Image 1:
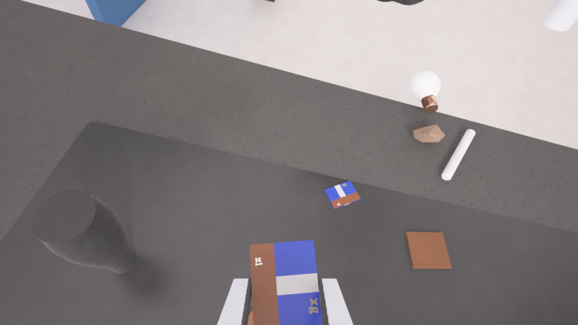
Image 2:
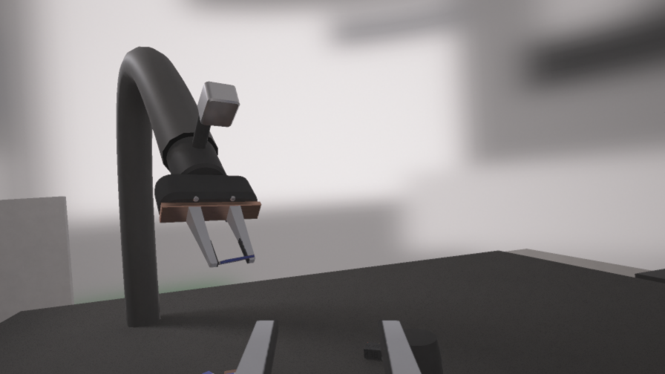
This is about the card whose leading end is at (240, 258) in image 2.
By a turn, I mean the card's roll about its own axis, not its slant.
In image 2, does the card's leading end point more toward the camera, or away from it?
toward
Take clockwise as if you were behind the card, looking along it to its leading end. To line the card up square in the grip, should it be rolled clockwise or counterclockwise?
counterclockwise
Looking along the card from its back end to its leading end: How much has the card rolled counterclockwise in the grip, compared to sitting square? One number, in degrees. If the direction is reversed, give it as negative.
-4
